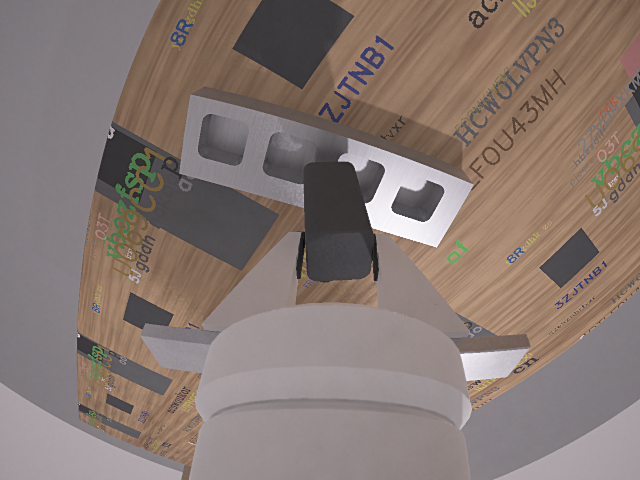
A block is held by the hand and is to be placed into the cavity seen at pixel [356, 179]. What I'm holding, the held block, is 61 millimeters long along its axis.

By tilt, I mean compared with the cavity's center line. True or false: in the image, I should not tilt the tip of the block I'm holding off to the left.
True
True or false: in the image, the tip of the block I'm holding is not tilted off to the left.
False
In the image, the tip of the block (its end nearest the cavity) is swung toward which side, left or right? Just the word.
left
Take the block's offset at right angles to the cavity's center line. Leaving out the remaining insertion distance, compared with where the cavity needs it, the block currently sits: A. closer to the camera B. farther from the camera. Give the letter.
A
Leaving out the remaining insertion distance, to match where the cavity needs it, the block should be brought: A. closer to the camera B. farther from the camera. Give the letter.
B
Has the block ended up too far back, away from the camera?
No
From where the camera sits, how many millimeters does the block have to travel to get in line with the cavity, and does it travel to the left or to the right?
16.2 mm, to the right
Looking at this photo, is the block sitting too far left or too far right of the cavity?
It's sitting too far left.
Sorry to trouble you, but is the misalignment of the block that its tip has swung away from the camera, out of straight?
No
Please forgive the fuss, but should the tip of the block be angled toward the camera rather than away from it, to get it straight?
No
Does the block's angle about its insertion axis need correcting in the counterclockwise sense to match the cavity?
No.
